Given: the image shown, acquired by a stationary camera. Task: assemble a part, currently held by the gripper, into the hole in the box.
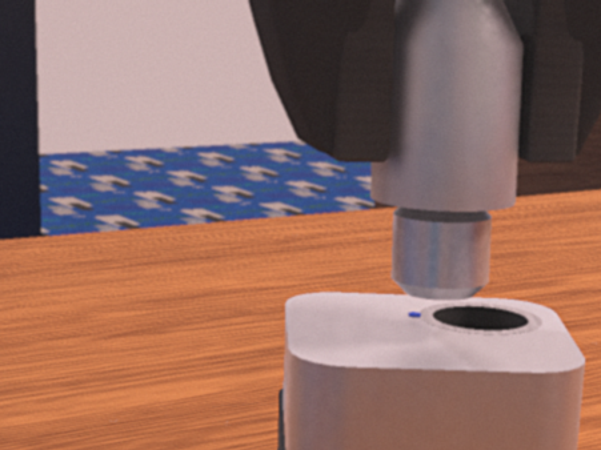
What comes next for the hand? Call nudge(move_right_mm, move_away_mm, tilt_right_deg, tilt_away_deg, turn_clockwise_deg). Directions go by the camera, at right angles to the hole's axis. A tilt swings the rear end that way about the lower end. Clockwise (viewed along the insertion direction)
nudge(6.5, 9.6, 1, -2, 0)
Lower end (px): (439, 293)
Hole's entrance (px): (480, 318)
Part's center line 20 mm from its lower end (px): (444, 158)
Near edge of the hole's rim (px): (480, 330)
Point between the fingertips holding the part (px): (439, 152)
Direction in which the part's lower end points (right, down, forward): [-0.06, 0.95, 0.32]
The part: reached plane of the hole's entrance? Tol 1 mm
No
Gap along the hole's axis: 5.9 mm
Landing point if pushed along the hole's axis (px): (437, 331)
